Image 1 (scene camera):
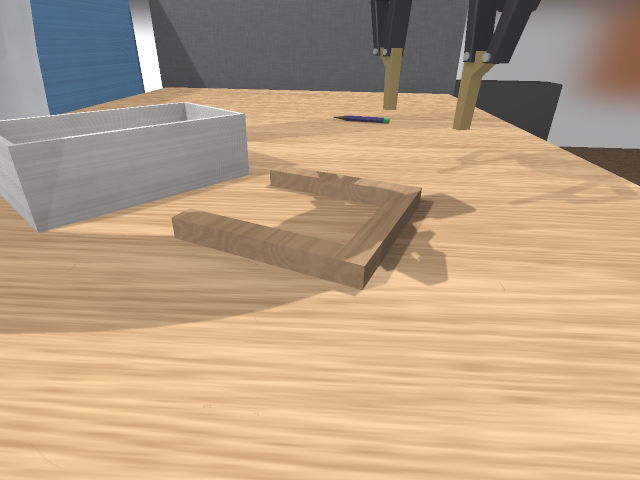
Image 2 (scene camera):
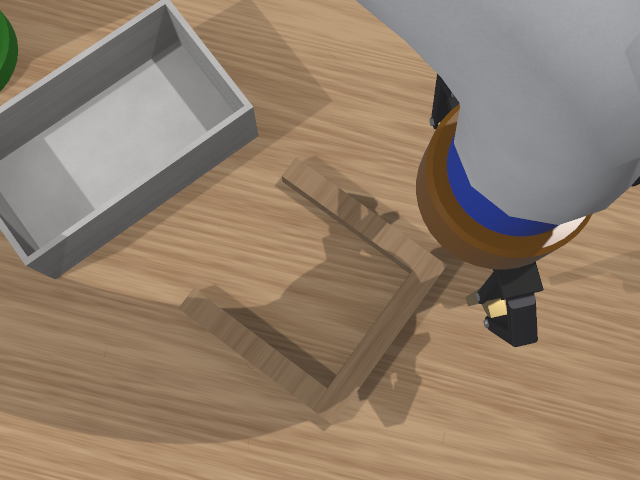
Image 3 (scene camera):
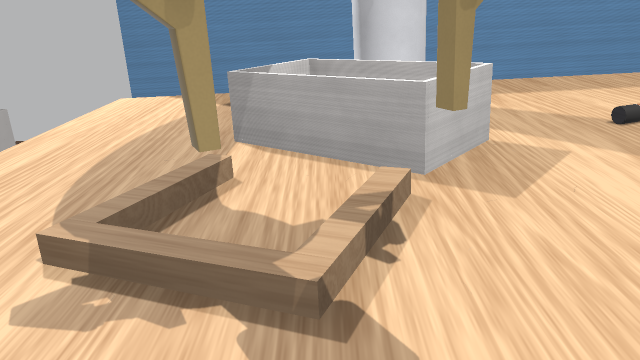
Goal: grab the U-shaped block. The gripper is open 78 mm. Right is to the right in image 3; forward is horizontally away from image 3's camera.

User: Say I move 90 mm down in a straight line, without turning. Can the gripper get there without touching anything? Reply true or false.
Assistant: false
